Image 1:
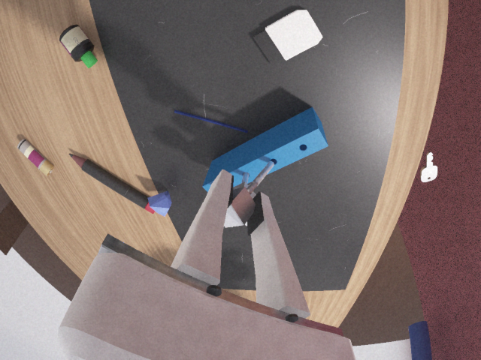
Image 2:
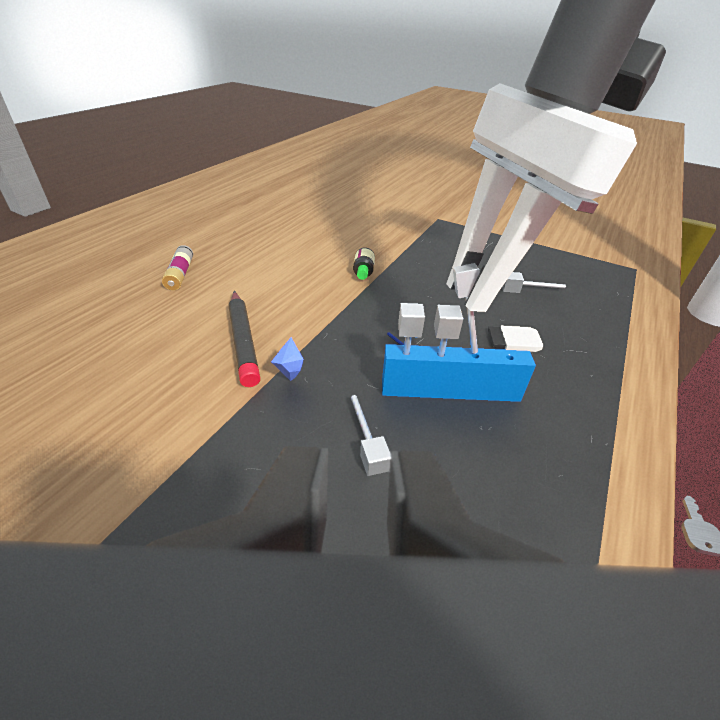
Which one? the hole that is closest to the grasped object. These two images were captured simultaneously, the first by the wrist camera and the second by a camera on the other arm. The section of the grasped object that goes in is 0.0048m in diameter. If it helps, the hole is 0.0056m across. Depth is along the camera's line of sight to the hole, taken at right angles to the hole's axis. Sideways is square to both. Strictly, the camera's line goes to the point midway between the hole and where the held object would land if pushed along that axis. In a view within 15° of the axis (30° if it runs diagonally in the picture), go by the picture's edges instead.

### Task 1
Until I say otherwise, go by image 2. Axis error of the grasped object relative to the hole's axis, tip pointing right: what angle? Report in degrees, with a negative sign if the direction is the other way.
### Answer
19.1

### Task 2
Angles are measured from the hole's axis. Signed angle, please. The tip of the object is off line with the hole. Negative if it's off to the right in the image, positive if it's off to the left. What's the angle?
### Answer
-19.1°

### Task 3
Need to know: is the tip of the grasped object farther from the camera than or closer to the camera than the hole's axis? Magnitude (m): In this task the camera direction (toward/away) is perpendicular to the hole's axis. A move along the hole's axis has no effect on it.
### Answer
farther, 0.0005 m

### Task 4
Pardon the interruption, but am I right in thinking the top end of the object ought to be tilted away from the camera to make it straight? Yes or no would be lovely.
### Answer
No

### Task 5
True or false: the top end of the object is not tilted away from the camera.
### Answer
False
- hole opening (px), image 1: (273, 161)
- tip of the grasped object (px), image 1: (271, 163)
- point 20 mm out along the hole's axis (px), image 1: (272, 178)
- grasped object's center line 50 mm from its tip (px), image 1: (240, 201)
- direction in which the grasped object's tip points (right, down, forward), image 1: [0.48, -0.52, 0.71]
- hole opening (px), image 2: (475, 355)
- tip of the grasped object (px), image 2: (474, 351)
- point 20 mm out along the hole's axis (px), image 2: (481, 335)
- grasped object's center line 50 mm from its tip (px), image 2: (467, 289)
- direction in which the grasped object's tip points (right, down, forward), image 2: [0.21, 0.88, 0.43]
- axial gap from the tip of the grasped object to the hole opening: 0.0030 m
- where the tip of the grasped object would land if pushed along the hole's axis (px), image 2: (473, 354)
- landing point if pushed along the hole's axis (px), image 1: (271, 161)

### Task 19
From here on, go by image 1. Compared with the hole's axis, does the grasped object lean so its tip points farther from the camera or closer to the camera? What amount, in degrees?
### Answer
farther, 4.1°

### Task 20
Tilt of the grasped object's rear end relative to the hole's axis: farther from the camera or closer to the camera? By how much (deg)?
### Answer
closer, 4.1°
